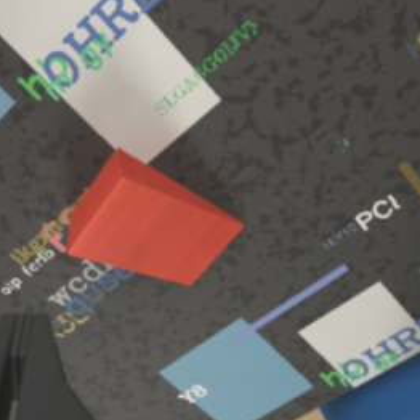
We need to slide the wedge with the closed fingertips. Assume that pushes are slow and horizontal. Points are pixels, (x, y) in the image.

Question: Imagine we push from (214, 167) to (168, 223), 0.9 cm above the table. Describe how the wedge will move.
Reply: It slides, and turns clockwise by about 30° (seen from above).
